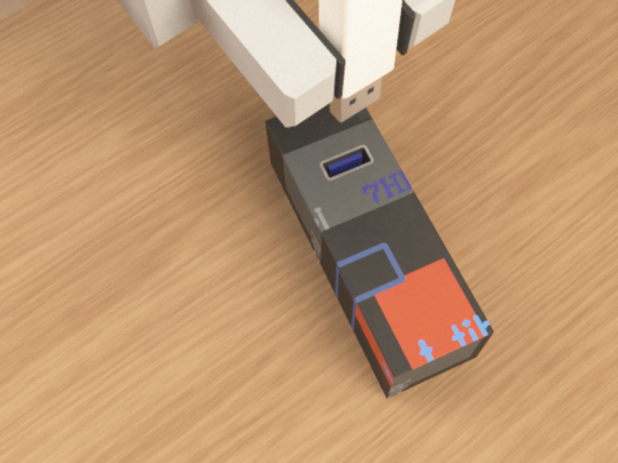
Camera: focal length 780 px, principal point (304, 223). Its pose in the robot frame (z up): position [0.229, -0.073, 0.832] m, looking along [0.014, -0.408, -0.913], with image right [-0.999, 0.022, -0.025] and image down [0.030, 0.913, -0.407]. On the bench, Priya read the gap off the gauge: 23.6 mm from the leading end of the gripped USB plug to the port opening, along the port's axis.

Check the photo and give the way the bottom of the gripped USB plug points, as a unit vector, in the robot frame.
[0.01, 0.08, -1.00]
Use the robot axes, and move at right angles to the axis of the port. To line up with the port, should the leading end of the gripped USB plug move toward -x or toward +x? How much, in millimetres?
+x, 1.4 mm
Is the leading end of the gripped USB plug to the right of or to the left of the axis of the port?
right
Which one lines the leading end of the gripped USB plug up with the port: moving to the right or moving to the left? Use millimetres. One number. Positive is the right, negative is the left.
-1.2
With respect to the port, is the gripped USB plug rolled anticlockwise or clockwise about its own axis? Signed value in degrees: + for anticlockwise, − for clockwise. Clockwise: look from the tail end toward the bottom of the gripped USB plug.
+12
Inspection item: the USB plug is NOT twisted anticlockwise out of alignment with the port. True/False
False
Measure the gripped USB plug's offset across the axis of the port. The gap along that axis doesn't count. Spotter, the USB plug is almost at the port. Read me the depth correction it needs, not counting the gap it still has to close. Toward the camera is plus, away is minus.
+2.8 mm
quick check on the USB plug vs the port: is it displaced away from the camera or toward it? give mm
away from the camera, 2.8 mm
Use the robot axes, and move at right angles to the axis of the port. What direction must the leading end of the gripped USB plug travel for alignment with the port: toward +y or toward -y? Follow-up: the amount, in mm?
+y, 2.7 mm
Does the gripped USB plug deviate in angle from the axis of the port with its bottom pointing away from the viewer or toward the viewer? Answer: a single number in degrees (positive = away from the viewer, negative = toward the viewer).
-5
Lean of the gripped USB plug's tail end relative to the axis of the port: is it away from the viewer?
yes
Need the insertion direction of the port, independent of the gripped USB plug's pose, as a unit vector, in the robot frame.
[0.00, 0.00, -1.00]
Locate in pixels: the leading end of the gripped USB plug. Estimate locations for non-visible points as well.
(354, 105)
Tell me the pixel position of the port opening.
(346, 162)
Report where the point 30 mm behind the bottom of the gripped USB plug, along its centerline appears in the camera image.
(360, 15)
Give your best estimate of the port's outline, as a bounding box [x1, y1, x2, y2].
[322, 146, 371, 178]
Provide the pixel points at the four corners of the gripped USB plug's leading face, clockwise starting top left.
(328, 111), (368, 87), (380, 98), (340, 123)
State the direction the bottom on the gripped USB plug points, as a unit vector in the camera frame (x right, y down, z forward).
[0.02, 0.48, 0.88]
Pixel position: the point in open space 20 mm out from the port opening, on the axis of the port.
(348, 122)
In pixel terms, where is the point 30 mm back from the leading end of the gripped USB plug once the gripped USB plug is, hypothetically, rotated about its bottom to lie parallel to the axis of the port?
(359, 24)
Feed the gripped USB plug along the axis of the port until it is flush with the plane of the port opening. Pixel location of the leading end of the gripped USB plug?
(351, 153)
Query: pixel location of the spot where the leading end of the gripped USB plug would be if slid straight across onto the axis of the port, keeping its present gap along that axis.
(349, 114)
